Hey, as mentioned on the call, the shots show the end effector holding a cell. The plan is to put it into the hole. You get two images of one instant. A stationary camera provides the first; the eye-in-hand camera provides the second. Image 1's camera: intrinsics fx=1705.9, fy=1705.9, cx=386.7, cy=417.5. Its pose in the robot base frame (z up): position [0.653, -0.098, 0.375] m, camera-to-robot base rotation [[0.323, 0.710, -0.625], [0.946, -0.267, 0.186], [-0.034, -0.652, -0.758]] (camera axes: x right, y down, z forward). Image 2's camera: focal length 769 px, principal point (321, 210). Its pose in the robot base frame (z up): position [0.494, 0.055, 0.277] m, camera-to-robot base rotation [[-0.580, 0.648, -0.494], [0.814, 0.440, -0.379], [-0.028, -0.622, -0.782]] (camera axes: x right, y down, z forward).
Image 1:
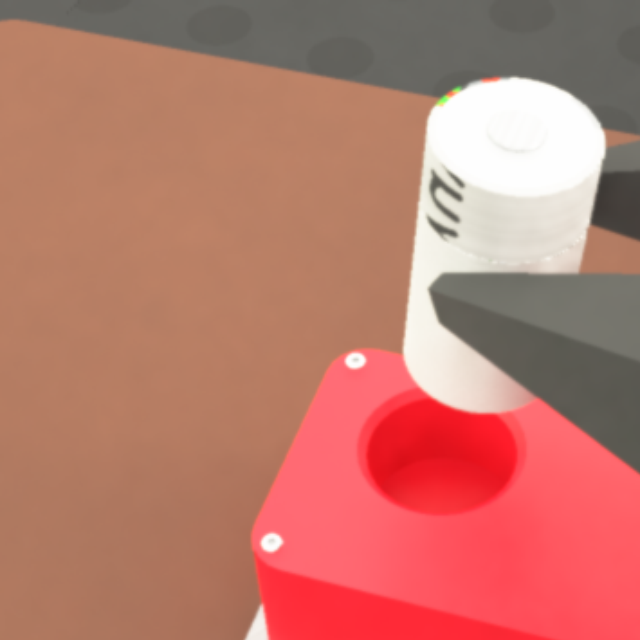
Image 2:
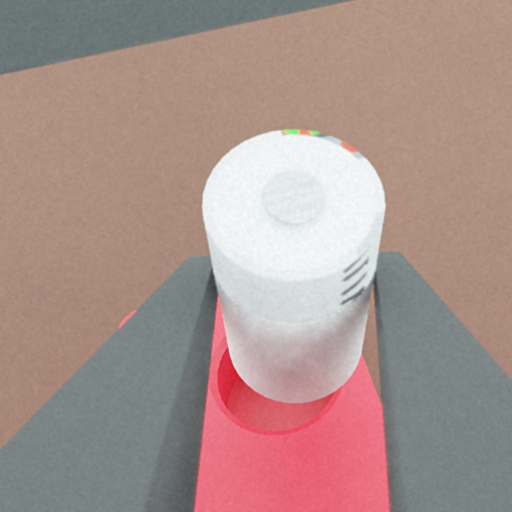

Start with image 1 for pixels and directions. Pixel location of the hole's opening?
(441, 447)

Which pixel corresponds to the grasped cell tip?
(481, 355)

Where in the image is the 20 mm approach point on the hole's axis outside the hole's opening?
(440, 388)

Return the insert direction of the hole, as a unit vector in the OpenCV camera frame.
[0.03, 0.65, 0.76]

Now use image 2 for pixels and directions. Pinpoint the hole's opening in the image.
(276, 369)

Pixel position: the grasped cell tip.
(295, 338)

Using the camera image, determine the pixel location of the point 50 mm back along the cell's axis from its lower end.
(294, 231)

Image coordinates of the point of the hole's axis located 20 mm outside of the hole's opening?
(271, 334)

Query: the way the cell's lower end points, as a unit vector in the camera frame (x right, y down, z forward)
[-0.02, 0.55, 0.83]

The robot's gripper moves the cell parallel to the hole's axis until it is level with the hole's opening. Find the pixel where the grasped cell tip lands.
(301, 388)

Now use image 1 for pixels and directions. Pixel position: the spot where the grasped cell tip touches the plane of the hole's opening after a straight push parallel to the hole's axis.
(480, 439)

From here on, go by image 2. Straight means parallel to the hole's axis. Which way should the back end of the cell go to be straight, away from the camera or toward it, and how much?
Away from the camera, 5 degrees.

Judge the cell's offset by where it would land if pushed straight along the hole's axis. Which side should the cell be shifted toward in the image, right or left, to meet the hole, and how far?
Left, 6.0 mm

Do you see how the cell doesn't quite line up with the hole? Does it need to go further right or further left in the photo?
It needs to go further left.

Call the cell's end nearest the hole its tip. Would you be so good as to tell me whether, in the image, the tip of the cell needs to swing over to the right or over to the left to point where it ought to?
It needs to swing 2° over to the right.

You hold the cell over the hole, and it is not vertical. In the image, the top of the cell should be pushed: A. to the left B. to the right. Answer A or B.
A

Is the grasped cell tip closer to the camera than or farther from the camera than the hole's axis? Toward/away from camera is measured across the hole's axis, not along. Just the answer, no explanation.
closer

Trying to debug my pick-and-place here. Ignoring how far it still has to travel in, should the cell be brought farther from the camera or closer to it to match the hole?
Farther
